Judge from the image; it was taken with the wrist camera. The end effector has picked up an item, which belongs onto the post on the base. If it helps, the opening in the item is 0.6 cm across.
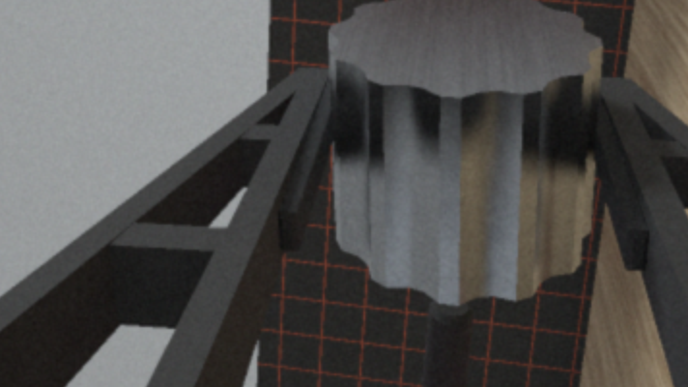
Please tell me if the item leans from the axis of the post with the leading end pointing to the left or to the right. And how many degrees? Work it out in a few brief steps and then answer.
Leading end at x=459, y=215
20 mm back along its center line: x=461, y=57
If it were straight, that would be at x=475, y=51
The difference has a component of 12.5 px to the left
At about 8.99 px/mm, that's 12.5 / 8.99 = 1.4 mm
Its rear end leans asin(1.4 / 20) = 4° that way, so its leading end points to the right
So: 4° right
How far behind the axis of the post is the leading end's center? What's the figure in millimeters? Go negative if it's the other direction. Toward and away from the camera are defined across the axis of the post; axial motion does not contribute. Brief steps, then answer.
Leading end at x=459, y=215, post at x=451, y=305
Gap along the axis ≈ 14.3 mm
Pushed straight on, it lands at x=449, y=326
Its miss has a component of 20.7 px toward the viewer
Scale that way ≈ 5.01 px/mm
Offset = 20.7 / 5.01 = 4.1 mm
So: -4.1
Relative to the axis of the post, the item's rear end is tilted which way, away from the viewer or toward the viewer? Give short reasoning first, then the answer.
If it were straight, the item would be seen about 62° from end-on
It's seen about 55° from end-on
Its rear end leans 62 - 55 = 7° toward the viewer, so its leading end points away from the viewer
So: toward
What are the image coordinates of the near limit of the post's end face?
x=450, y=315
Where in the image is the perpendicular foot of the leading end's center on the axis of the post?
x=461, y=198
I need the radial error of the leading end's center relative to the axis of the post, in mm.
4.1
